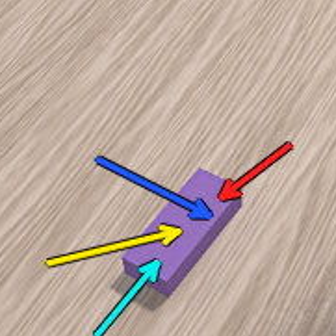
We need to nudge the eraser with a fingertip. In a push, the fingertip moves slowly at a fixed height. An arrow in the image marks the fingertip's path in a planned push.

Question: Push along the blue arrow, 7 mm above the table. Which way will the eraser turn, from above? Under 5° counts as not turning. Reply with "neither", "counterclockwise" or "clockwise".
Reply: clockwise

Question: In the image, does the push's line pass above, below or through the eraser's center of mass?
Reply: Above it

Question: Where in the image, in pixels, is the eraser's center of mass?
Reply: [184, 230]

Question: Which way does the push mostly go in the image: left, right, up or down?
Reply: right
